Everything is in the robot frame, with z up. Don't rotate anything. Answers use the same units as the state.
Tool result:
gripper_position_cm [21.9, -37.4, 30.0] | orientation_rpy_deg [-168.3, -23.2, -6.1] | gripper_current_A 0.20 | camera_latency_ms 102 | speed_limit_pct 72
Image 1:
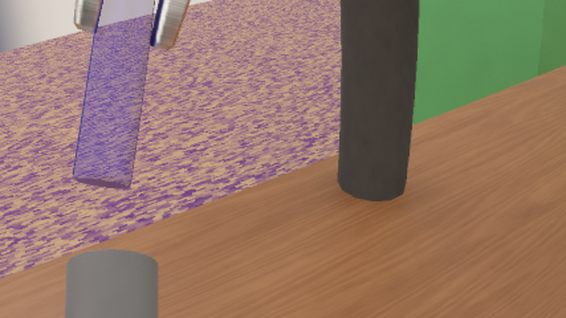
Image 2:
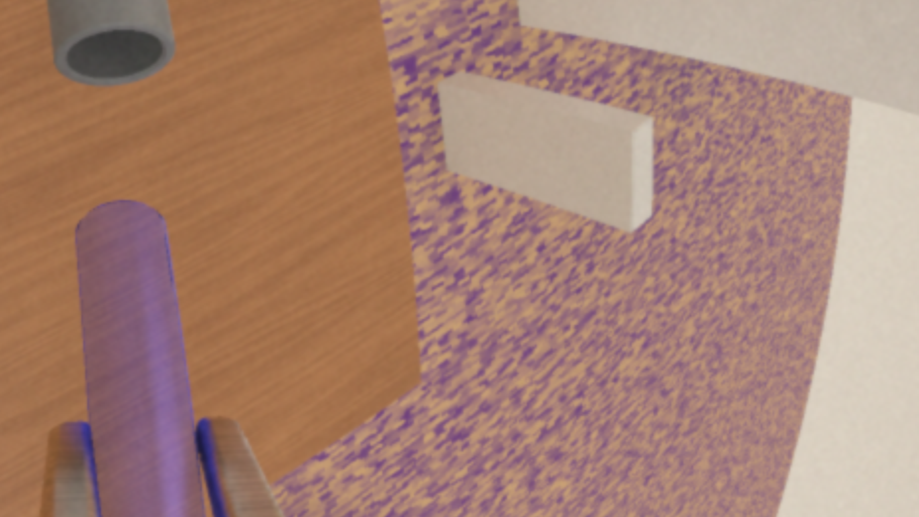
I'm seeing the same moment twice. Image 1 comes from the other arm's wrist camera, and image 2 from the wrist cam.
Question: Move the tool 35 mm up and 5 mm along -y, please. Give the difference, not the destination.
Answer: [0.0, -0.5, 3.5]
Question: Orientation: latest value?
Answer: [-168.3, -23.2, -6.1]
